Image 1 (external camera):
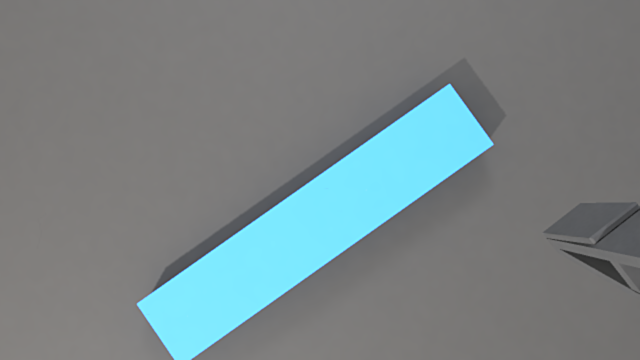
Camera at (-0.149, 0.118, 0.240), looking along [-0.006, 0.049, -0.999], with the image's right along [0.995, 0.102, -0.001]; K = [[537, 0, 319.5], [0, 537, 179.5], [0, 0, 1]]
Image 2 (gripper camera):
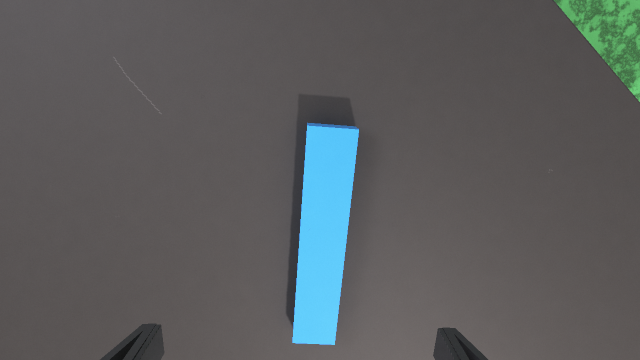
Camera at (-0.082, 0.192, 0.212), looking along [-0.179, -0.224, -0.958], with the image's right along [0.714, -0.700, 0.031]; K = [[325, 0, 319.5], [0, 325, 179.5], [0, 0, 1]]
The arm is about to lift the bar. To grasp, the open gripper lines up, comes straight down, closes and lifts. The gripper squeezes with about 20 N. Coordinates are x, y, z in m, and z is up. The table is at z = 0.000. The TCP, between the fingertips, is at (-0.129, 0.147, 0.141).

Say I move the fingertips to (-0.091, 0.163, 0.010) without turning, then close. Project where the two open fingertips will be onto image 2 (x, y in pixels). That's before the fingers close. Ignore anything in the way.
(273, 127) and (389, 131)

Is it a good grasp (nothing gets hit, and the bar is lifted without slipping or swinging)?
Yes
